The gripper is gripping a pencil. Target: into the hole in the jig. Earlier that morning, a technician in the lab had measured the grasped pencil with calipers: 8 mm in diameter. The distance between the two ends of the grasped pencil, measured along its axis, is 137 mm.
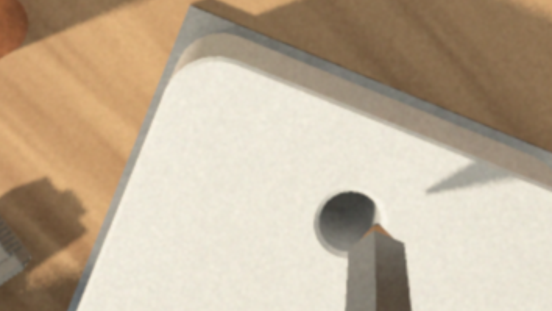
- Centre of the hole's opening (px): [350, 223]
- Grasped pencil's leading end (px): [377, 225]
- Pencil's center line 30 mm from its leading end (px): [379, 298]
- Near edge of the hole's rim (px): [340, 194]
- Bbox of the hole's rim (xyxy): [318, 192, 381, 253]
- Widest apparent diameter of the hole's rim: 63 px
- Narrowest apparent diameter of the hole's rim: 61 px
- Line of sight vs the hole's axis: 16°
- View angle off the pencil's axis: 15°
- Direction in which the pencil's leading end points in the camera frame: [0.01, -0.17, 0.98]
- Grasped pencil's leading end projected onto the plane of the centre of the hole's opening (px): [371, 210]

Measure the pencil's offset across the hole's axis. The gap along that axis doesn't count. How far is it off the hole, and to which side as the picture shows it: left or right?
3.4 mm to the right

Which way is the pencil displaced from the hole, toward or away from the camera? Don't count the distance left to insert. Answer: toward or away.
toward

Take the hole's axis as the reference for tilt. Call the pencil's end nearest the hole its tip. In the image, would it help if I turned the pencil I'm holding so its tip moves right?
No

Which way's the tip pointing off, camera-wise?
Away from the camera.

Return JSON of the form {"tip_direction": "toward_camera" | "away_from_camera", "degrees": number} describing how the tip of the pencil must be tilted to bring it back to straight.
{"tip_direction": "toward_camera", "degrees": 2}
